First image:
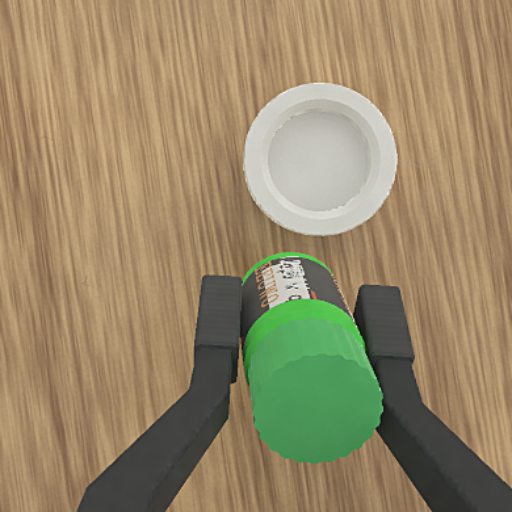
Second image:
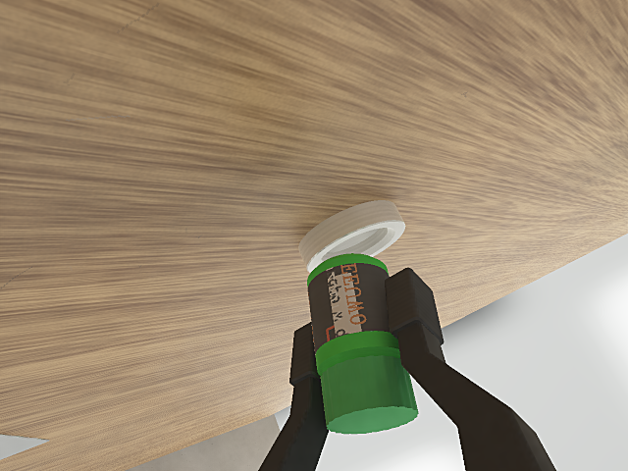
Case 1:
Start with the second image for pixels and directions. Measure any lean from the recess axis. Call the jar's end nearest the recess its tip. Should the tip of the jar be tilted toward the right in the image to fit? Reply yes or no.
no

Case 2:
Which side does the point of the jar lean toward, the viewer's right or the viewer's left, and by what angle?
The viewer's right, 12°

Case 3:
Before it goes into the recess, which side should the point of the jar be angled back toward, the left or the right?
It should be angled back toward the left.

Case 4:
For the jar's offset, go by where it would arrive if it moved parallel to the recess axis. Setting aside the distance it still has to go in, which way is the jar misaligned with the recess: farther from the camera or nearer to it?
Nearer

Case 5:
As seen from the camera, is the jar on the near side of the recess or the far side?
near

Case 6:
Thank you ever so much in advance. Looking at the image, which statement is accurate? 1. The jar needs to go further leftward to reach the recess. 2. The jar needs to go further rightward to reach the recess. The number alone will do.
2

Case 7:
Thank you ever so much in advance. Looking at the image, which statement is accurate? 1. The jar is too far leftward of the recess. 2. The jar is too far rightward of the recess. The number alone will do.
1

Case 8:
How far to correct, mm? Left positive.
-6 mm

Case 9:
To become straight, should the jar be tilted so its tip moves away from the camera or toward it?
It should be tilted so its tip moves toward the camera.

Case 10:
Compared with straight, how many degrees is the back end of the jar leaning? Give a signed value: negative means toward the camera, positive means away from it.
-18°
